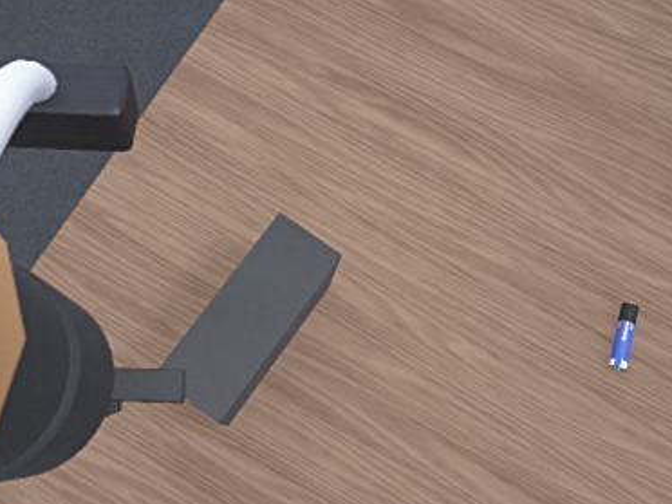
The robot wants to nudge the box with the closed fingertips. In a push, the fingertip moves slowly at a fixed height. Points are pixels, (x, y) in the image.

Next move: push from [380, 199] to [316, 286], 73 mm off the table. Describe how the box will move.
It slides, and turns clockwise by about 10° (seen from above).
